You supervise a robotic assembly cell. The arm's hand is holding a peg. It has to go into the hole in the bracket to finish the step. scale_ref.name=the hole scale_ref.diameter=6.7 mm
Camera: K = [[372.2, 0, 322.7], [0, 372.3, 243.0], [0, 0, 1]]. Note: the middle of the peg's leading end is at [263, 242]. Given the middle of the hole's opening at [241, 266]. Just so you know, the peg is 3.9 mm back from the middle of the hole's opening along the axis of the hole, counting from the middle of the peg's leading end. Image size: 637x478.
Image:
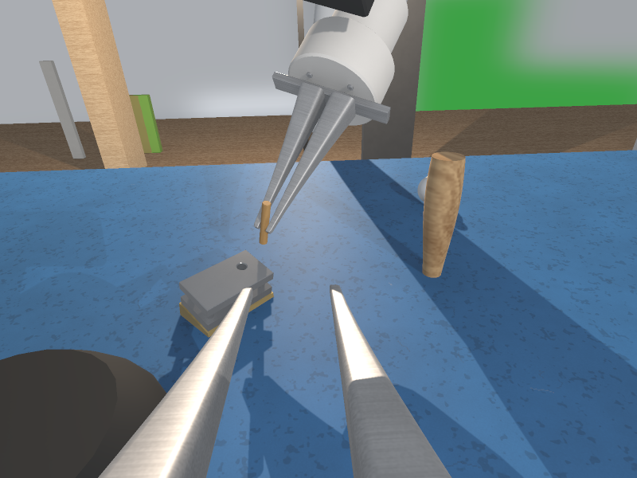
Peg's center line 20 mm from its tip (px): [265, 220]
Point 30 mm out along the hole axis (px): [243, 232]
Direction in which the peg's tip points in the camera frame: [-0.17, 0.77, 0.62]
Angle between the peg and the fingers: 53 degrees
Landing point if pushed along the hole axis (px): [262, 246]
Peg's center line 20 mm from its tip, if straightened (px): [265, 220]
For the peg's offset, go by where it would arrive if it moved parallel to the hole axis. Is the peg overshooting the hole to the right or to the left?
right
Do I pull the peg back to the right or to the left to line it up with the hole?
left
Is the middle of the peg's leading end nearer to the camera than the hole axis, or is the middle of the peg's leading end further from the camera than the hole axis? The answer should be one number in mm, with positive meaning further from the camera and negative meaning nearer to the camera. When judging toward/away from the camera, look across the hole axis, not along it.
23.2
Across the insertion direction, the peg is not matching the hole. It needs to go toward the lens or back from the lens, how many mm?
Toward the lens, 23.2 mm.
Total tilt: 0 degrees
